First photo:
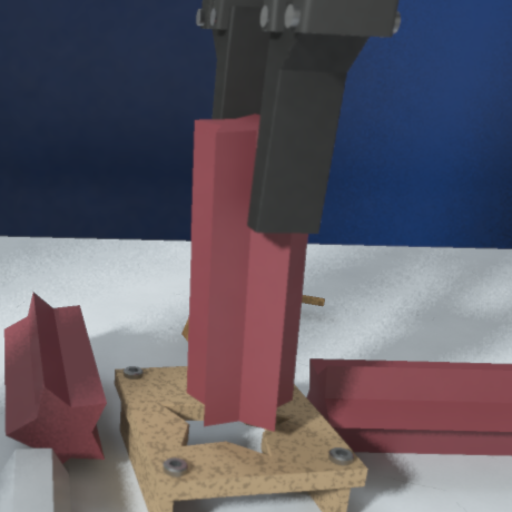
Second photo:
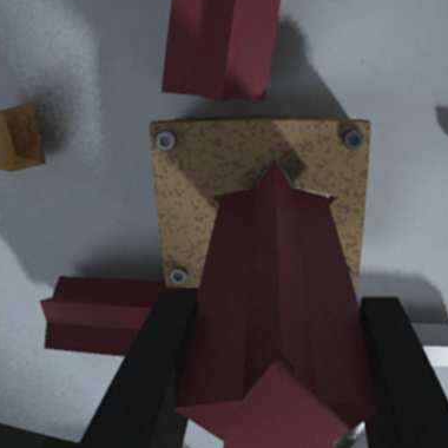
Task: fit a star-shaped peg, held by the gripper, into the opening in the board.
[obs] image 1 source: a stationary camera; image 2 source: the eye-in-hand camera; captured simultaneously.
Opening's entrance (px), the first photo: (226, 421)
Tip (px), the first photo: (239, 405)
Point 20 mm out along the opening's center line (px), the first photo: (232, 362)
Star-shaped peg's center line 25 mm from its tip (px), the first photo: (243, 331)
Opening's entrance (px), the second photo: (274, 215)
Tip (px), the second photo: (273, 210)
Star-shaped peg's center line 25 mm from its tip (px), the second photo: (274, 248)
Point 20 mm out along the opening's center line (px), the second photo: (273, 240)
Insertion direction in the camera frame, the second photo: [0.02, -0.46, 0.89]
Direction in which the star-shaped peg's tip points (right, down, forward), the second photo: [0.00, -0.50, 0.86]
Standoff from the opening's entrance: 5.3 mm
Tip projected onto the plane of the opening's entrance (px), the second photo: (274, 204)
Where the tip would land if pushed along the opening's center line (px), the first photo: (237, 420)
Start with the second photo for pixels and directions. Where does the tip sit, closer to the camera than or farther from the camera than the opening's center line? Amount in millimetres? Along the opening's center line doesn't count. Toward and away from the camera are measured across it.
3.7 mm closer
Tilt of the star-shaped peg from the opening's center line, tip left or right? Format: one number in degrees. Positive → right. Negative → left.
-1
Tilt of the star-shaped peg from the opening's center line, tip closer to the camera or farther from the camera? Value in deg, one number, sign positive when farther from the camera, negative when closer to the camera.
-3
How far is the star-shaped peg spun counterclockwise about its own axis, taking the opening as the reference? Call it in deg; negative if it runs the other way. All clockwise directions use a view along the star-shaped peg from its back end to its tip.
-1
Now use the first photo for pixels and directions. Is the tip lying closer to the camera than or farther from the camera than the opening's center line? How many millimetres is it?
1.5 mm farther
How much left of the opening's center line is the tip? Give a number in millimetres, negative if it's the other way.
-3.4
